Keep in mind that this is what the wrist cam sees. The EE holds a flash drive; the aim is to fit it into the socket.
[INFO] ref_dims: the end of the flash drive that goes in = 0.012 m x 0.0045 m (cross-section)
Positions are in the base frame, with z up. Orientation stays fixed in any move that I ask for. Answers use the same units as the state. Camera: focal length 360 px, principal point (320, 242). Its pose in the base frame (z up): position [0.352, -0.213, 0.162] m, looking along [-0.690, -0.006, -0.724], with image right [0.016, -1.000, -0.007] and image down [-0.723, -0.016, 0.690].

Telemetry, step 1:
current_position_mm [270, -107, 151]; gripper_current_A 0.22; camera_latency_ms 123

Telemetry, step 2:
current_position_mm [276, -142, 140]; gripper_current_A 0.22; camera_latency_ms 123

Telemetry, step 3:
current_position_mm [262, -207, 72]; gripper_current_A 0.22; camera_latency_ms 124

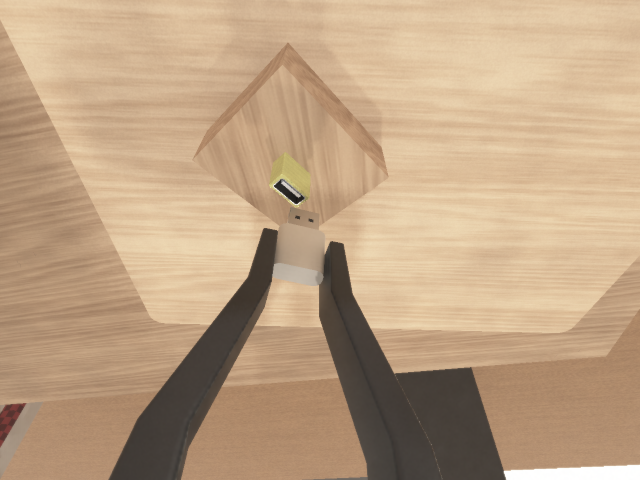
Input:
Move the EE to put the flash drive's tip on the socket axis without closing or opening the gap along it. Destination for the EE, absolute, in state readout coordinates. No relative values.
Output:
[269, -201, 72]
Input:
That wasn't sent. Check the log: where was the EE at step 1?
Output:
[270, -107, 151]
